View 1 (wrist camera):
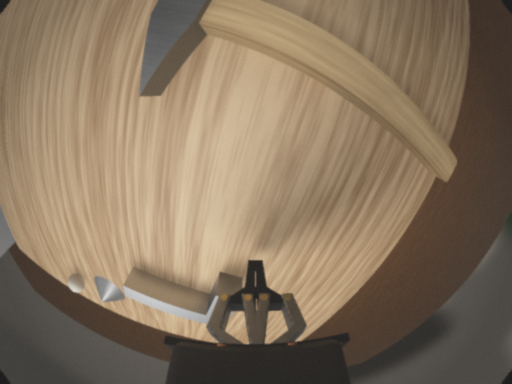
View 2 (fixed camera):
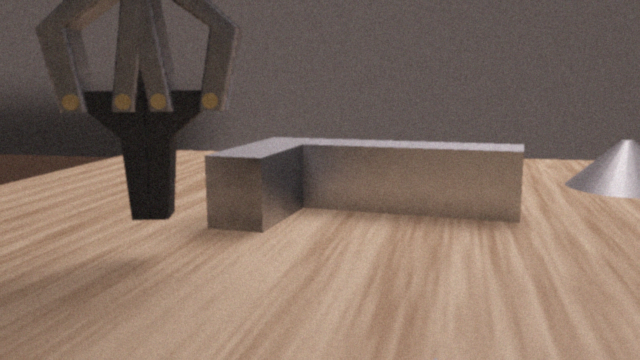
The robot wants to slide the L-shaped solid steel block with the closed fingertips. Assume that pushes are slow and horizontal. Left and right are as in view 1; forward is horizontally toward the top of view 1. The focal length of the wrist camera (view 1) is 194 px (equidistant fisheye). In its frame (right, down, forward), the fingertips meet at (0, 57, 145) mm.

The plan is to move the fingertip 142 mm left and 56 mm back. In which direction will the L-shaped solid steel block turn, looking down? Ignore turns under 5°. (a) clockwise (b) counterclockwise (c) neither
b
